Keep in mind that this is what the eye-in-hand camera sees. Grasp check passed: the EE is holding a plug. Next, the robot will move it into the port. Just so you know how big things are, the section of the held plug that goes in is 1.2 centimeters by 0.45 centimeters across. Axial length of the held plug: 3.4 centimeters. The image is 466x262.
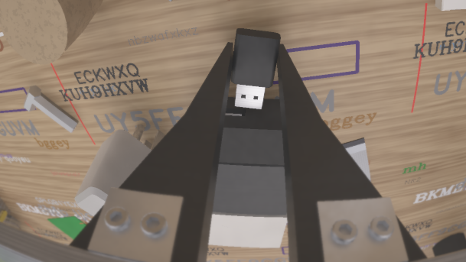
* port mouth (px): (231, 111)
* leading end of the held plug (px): (248, 105)
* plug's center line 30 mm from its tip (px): (257, 42)
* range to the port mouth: 13.6 cm
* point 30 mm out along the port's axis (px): (231, 52)
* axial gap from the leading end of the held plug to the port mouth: 4.0 mm
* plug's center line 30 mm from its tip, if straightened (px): (250, 44)
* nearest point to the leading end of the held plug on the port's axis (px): (231, 104)
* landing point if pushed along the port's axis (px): (247, 112)

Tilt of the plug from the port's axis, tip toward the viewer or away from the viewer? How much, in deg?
toward, 5 degrees

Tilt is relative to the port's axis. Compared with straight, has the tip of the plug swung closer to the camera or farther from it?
closer

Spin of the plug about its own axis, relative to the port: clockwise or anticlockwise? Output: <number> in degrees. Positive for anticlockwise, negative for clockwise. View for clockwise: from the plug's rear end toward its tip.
0

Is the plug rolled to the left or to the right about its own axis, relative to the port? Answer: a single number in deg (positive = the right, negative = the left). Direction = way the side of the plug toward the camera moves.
0

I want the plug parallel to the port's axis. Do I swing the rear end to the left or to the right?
left

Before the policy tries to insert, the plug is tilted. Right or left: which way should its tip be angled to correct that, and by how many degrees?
Right, 5 degrees

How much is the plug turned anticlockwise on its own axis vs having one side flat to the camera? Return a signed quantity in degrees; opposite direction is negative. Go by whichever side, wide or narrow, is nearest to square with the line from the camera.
3
